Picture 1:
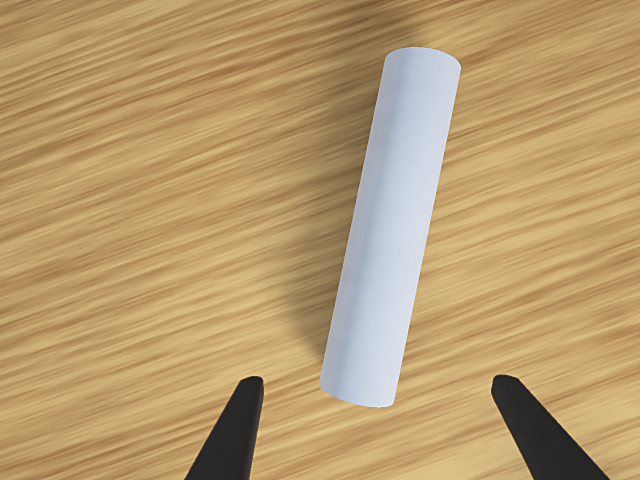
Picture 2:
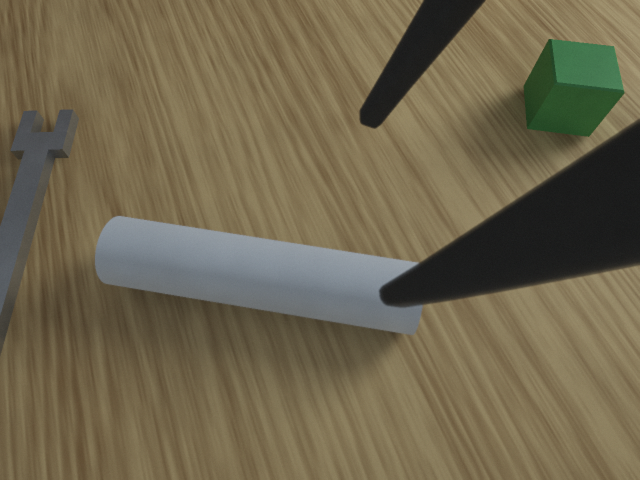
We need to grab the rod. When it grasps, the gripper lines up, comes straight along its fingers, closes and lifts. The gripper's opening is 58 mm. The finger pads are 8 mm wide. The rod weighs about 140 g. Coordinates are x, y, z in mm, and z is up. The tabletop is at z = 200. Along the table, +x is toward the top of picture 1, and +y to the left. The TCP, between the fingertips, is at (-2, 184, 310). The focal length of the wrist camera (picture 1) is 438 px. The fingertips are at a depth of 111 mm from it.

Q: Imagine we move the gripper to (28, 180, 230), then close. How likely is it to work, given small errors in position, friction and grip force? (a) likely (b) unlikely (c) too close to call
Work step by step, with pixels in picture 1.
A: Open fingertips: (298, 258) and (431, 257)
Their height above the table: 30 mm
Way in: clear.
The fingers overlap it by 7 mm from their tips.
They meet a corner or a slope.
That's too steep for friction to hold.
Answer: b

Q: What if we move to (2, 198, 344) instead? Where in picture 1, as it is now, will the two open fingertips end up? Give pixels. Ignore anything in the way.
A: (160, 425) and (488, 423)

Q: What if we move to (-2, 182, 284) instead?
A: (283, 360) and (468, 359)
